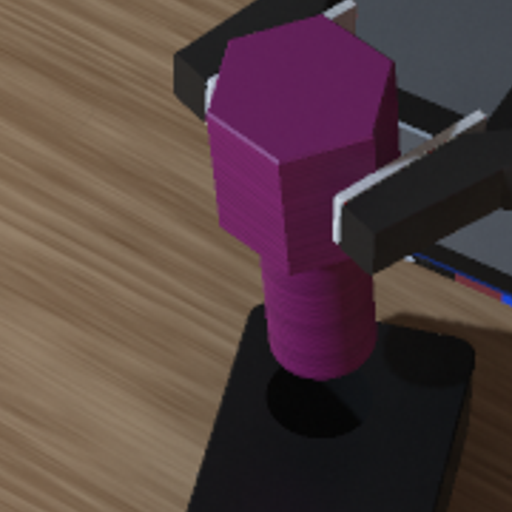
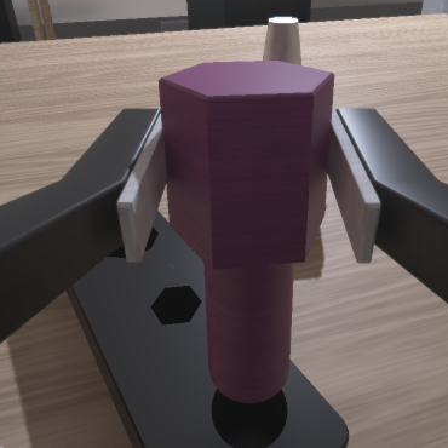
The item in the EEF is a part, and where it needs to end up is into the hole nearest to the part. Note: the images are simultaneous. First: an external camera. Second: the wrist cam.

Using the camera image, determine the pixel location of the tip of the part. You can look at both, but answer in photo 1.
(322, 335)
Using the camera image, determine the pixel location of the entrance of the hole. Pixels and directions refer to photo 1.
(319, 396)
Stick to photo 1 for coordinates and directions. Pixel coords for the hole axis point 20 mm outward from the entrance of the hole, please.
(323, 326)
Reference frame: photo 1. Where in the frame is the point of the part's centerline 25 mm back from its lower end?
(315, 251)
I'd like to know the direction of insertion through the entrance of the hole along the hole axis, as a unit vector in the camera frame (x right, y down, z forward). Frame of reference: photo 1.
[0.03, 0.63, 0.77]
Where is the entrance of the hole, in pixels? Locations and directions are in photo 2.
(249, 406)
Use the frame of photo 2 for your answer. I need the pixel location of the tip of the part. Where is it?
(249, 362)
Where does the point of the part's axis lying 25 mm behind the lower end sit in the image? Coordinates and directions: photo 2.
(248, 277)
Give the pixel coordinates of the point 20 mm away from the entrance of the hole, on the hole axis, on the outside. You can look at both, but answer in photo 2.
(249, 356)
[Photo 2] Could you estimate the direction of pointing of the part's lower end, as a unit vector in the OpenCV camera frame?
[0.01, 0.95, 0.33]
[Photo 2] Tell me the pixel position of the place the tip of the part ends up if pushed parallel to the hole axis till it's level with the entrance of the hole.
(249, 406)
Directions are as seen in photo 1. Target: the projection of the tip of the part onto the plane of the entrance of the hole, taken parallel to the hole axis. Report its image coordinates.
(319, 396)
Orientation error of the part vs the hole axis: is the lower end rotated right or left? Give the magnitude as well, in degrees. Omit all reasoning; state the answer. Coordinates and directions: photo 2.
0.1° right
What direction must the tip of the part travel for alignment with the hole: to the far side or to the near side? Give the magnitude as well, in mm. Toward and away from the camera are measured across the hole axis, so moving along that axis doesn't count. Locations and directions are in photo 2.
0 mm
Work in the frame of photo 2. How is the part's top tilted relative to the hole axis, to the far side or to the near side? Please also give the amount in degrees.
6.4° to the far side
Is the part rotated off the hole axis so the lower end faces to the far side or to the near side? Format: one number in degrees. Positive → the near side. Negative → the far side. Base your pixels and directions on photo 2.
6.4
